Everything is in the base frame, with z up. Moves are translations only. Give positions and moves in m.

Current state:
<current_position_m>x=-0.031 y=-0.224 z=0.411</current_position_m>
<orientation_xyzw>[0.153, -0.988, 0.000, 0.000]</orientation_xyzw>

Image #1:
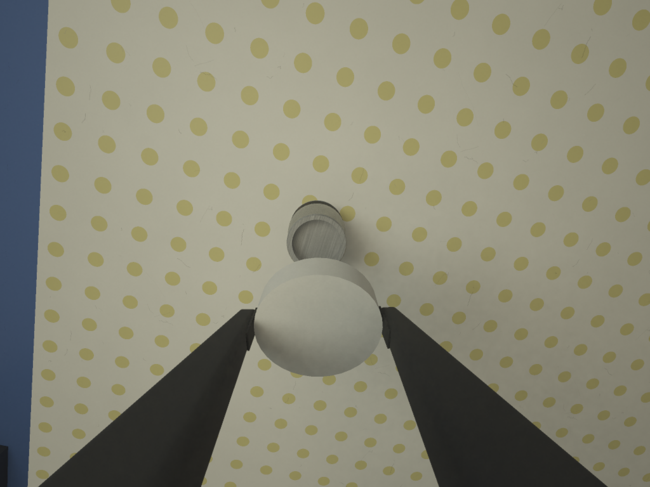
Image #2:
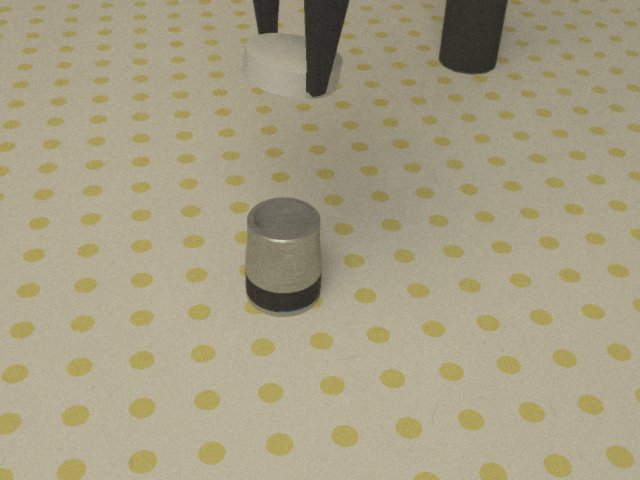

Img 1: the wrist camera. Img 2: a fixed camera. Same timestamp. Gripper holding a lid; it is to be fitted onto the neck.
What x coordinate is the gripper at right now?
-0.031
